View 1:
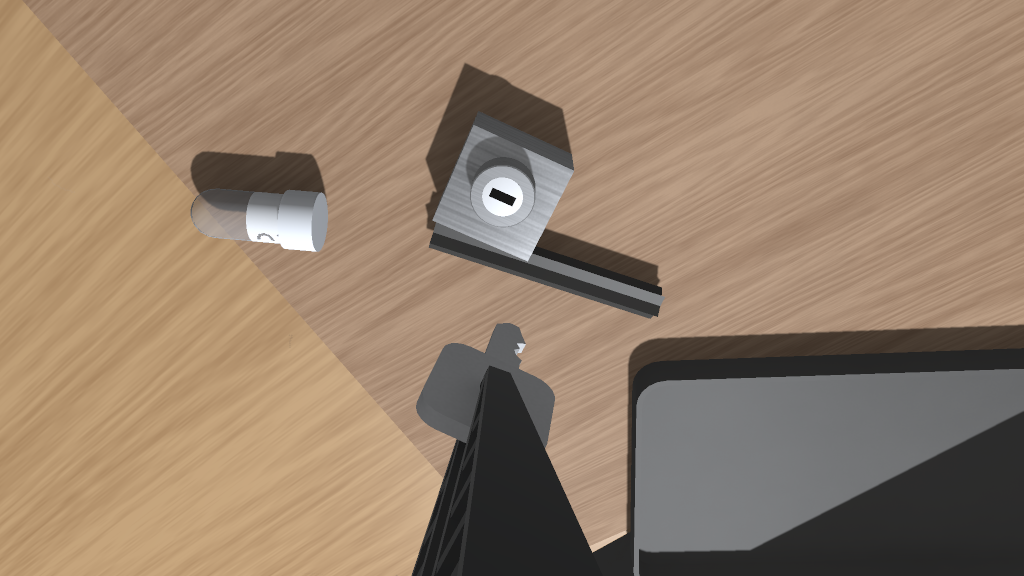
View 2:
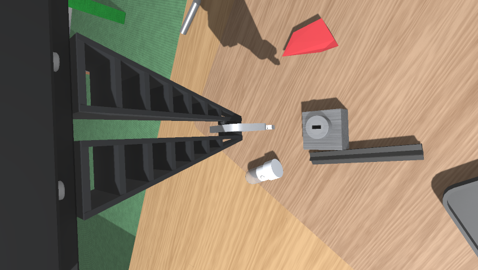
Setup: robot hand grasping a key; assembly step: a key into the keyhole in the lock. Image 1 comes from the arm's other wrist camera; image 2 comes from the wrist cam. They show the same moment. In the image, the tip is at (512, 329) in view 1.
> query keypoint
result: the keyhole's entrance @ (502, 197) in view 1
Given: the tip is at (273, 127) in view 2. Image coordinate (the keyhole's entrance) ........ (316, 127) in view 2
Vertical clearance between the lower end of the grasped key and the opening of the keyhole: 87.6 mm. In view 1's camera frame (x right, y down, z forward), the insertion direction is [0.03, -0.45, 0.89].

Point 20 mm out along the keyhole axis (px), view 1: (499, 217)
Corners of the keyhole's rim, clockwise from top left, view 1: (492, 187), (516, 198), (512, 206), (488, 196)
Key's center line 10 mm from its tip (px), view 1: (506, 349)
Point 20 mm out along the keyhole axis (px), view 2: (307, 127)
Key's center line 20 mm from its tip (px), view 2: (252, 127)
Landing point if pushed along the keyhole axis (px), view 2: (323, 127)
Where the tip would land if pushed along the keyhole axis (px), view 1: (521, 206)

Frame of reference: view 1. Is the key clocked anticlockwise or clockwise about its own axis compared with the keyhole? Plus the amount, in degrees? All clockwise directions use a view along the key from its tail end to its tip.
Anticlockwise, 1°

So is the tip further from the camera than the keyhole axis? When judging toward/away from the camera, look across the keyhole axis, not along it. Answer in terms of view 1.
Yes

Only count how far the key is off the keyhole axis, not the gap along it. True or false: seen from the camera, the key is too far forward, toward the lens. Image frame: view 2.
True

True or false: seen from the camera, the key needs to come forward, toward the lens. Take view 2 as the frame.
False
